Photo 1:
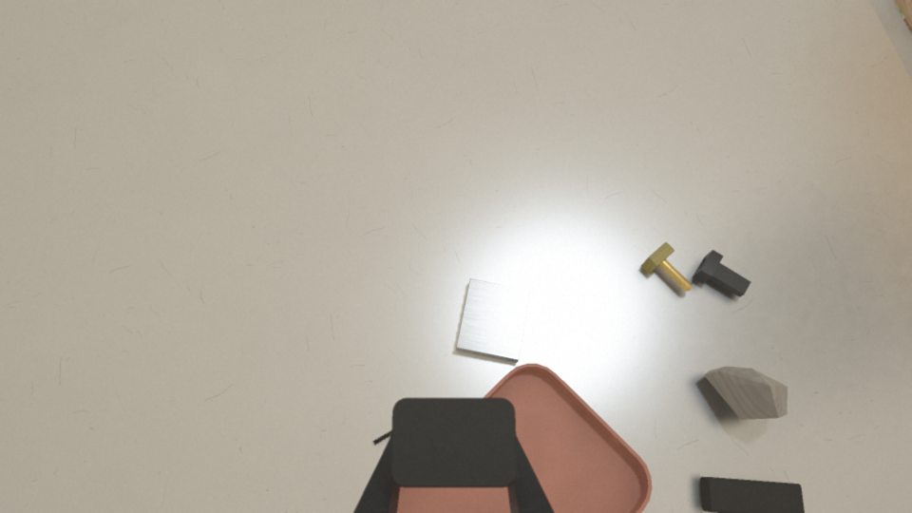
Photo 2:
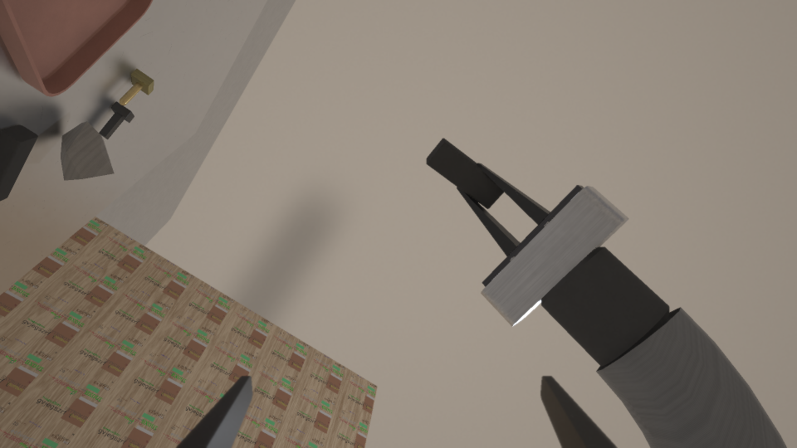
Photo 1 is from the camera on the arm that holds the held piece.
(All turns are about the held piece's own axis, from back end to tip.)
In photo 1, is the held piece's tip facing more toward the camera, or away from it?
away
